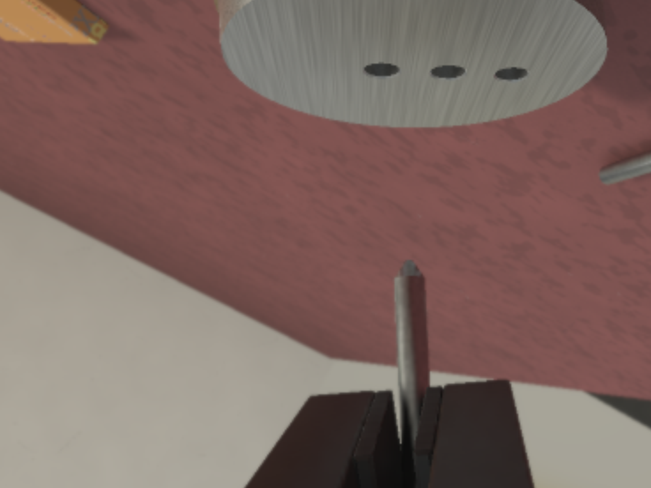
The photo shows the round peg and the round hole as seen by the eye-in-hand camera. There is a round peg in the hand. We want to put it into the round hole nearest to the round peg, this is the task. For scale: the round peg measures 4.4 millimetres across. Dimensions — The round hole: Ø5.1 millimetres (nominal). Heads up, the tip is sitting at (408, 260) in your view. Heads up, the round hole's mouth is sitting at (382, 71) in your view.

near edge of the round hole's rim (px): (381, 63)
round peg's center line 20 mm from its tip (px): (415, 401)
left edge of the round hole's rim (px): (364, 71)
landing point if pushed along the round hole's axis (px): (395, 64)
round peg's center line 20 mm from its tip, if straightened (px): (418, 400)

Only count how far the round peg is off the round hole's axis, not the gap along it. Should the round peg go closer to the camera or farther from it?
Farther
